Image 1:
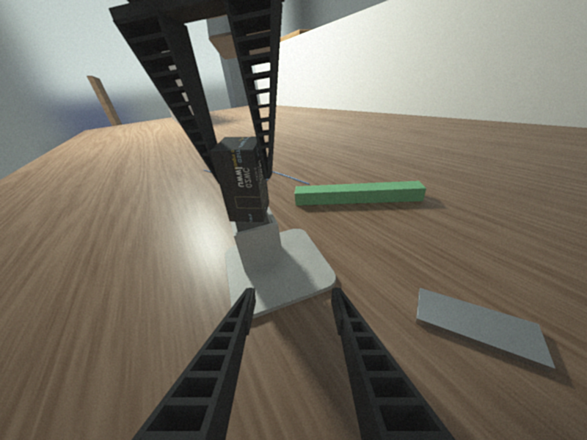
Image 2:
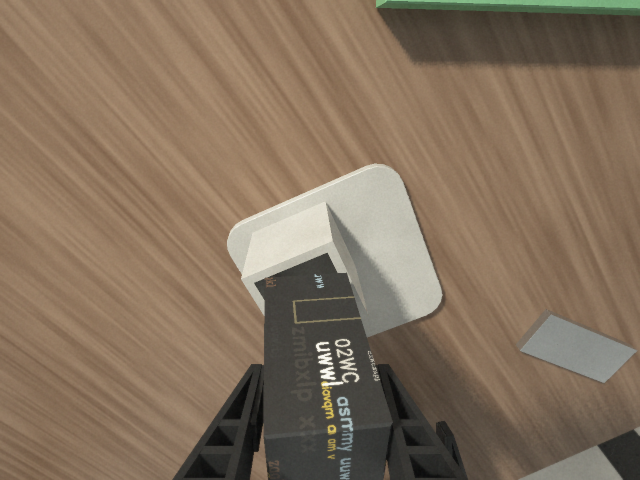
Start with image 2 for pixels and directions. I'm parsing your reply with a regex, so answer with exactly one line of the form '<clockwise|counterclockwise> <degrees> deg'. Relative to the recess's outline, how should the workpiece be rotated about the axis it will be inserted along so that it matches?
counterclockwise 24 deg
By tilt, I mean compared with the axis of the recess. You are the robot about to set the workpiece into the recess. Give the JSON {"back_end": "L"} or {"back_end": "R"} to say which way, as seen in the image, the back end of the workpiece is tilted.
{"back_end": "R"}
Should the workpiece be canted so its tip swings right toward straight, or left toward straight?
Right
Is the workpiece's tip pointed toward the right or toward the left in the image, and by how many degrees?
Toward the left, 4°
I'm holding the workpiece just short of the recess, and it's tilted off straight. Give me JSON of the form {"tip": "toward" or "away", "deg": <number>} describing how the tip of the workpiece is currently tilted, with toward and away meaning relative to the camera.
{"tip": "toward", "deg": 4}
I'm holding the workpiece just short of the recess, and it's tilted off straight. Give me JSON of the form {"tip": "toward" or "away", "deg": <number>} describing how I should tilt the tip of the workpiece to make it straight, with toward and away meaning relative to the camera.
{"tip": "away", "deg": 4}
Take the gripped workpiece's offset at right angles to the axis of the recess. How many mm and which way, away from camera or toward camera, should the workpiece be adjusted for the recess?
0.9 mm away from the camera.
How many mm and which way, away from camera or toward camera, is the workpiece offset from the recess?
0.9 mm toward the camera.
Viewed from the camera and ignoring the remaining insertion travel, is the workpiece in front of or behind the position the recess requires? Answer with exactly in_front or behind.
in_front
